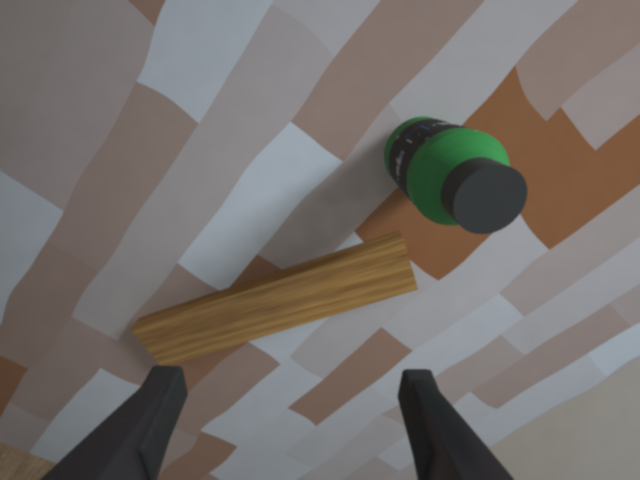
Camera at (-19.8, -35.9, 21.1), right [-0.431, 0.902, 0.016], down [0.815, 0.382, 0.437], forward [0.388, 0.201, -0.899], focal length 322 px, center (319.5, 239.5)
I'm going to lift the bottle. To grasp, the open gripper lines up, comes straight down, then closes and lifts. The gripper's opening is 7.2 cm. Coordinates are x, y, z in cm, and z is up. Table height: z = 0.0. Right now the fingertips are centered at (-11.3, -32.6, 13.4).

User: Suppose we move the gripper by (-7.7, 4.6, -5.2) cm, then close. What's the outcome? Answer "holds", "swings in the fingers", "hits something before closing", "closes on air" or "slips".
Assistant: holds

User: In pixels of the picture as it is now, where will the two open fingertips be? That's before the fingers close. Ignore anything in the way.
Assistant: (391, 190) and (560, 195)

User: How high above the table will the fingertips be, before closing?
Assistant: 8.3 cm

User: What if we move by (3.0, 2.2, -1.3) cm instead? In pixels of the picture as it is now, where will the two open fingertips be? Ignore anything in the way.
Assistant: (229, 415) and (399, 417)

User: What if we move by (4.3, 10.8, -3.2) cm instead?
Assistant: (382, 440) and (512, 441)
